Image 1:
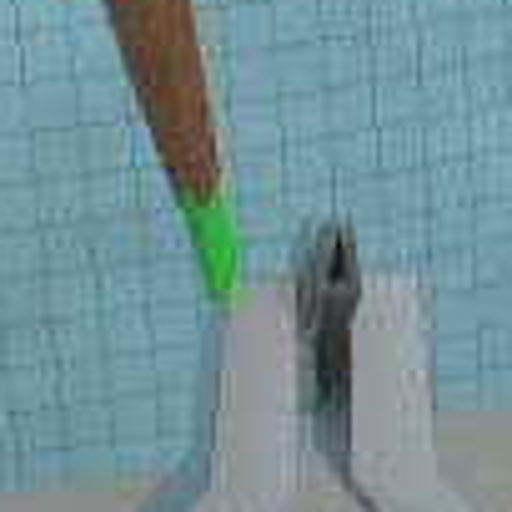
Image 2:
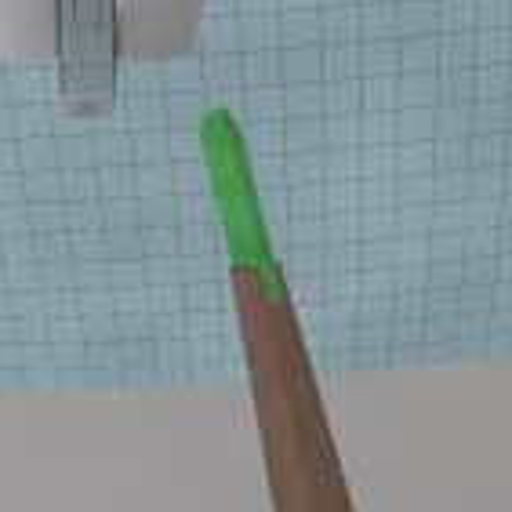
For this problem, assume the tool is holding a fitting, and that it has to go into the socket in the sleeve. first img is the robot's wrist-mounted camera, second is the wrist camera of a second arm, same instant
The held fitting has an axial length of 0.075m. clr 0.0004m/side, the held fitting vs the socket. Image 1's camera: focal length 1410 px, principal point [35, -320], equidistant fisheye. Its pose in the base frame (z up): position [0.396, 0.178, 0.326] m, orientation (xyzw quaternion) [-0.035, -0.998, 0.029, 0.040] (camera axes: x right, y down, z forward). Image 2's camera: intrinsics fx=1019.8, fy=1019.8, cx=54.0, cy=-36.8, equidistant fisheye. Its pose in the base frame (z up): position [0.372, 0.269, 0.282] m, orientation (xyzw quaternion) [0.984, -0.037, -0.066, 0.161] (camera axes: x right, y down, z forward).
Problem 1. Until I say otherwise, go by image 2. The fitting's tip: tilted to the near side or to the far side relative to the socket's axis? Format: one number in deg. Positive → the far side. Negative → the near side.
-13.0
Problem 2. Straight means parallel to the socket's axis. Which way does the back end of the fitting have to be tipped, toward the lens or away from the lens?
Toward the lens
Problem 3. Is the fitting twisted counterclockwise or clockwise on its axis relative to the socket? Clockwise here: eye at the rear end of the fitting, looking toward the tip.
clockwise
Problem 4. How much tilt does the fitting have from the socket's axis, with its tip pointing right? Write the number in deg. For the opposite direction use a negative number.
-13.3
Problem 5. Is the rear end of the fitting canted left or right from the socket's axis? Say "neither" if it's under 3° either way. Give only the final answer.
right
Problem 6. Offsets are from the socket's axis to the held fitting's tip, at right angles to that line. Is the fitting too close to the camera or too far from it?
Too close
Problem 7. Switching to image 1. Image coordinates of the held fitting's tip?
[225, 290]
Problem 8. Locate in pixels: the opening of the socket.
[332, 252]
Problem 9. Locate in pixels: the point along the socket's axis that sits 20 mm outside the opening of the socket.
[366, 131]
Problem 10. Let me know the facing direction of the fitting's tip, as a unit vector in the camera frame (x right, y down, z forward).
[0.25, 0.89, 0.38]
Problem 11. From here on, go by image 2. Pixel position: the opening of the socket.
[88, 109]
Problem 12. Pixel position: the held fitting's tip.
[213, 110]
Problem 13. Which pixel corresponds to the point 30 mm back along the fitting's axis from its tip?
[293, 428]
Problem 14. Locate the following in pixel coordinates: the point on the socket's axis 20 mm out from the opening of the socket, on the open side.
[89, 330]
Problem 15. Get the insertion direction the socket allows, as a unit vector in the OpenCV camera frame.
[0.00, -0.94, 0.35]
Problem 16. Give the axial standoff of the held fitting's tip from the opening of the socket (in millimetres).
1.2 mm
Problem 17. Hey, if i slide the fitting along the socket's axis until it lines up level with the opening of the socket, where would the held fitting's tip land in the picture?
[213, 96]
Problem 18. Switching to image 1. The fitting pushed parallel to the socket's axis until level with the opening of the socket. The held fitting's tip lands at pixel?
[224, 296]
